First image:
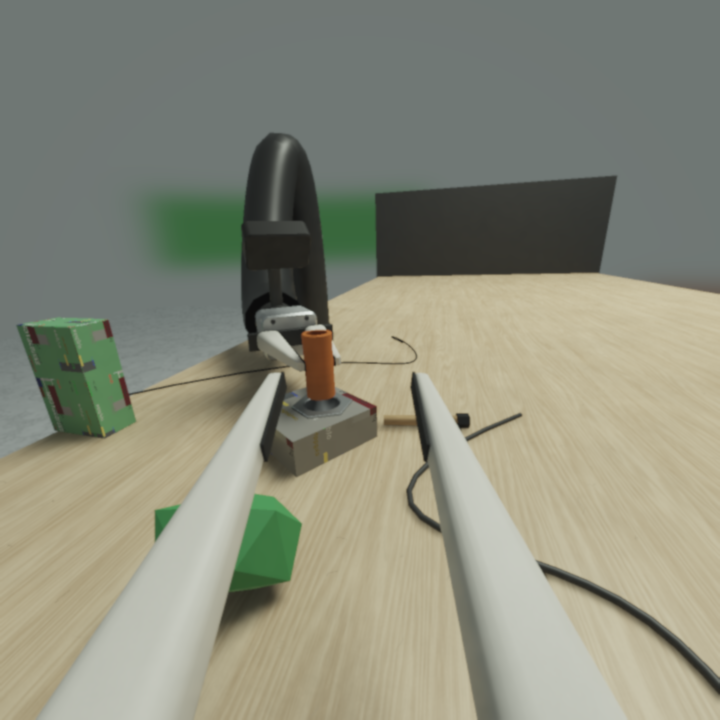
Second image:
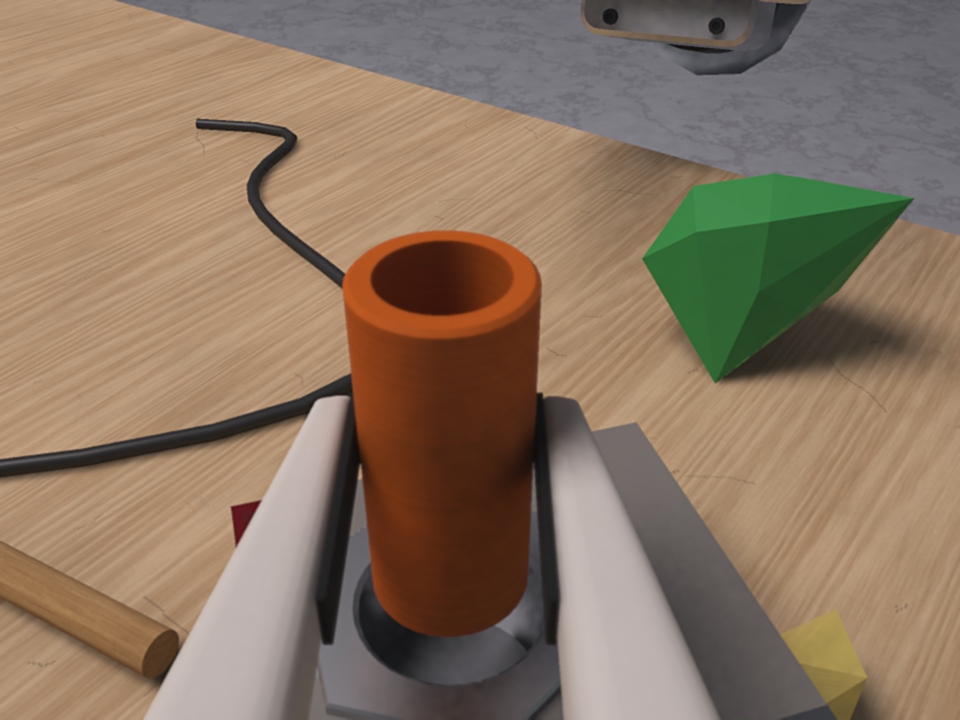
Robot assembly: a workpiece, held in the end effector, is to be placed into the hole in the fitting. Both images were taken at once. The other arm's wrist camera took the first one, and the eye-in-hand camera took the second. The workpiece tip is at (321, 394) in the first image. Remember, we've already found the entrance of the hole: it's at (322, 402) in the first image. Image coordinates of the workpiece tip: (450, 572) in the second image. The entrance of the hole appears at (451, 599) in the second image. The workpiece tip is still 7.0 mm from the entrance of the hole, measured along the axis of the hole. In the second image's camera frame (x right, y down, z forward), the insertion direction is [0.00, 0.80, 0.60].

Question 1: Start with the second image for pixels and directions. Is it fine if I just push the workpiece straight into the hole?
Yes. It's lined up and straight, so push it straight in.
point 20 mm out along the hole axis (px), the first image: (320, 379)
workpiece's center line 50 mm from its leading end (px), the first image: (316, 332)
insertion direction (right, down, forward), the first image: [0.03, 0.95, 0.31]
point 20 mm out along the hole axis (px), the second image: (449, 504)
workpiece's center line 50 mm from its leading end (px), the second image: (442, 276)
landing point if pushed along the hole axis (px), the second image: (451, 603)
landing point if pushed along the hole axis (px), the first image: (321, 402)
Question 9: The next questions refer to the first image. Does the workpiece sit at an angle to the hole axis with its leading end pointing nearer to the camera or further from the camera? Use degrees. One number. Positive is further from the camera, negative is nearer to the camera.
0
